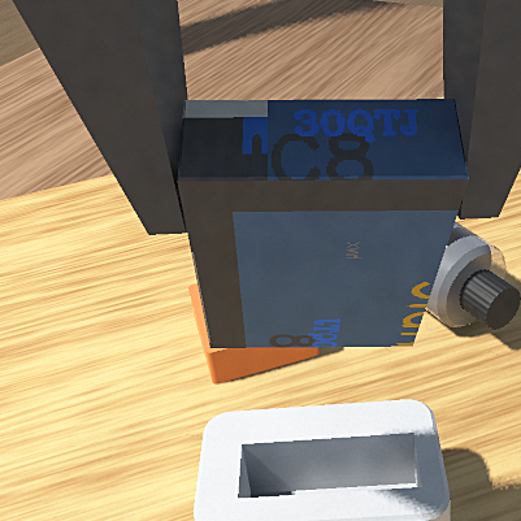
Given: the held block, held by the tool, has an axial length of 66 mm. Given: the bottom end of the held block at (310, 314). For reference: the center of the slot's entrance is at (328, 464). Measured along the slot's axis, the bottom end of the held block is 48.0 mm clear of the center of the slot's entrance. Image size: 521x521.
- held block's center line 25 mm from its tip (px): (314, 261)
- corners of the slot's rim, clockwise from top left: (241, 444), (413, 432), (422, 486), (237, 498)
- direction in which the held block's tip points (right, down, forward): [-0.01, 0.59, 0.81]
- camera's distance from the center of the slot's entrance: 21.6 cm
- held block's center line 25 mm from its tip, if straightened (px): (299, 219)
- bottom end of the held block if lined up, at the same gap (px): (310, 314)
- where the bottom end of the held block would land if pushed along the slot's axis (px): (328, 464)
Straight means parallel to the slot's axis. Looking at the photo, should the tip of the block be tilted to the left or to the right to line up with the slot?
To the right.
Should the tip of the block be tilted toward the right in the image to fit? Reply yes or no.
yes
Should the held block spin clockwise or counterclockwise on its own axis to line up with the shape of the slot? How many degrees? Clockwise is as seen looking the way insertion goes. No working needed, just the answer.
0 degrees
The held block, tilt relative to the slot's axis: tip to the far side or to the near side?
far side
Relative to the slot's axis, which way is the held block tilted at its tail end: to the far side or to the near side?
near side
